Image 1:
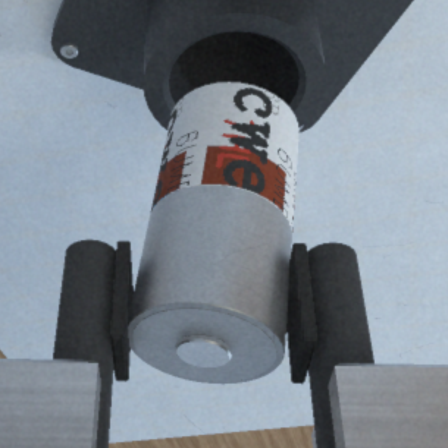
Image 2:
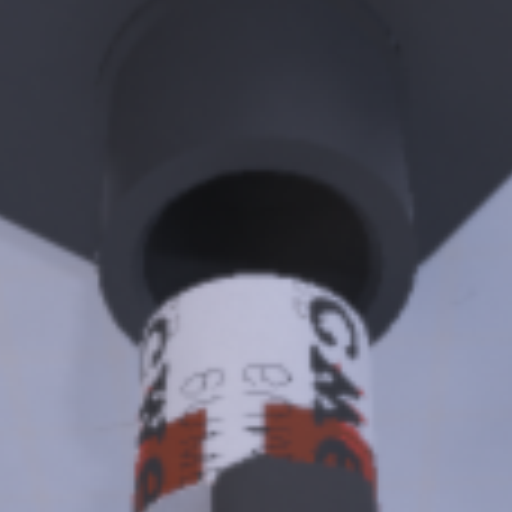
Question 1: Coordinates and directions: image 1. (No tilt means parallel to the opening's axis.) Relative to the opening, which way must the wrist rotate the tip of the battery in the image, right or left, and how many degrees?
Left, 8 degrees

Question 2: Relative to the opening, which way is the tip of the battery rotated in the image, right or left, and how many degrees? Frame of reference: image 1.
Right, 8 degrees

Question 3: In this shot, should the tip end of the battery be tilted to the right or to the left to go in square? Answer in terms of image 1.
It should be tilted to the left.
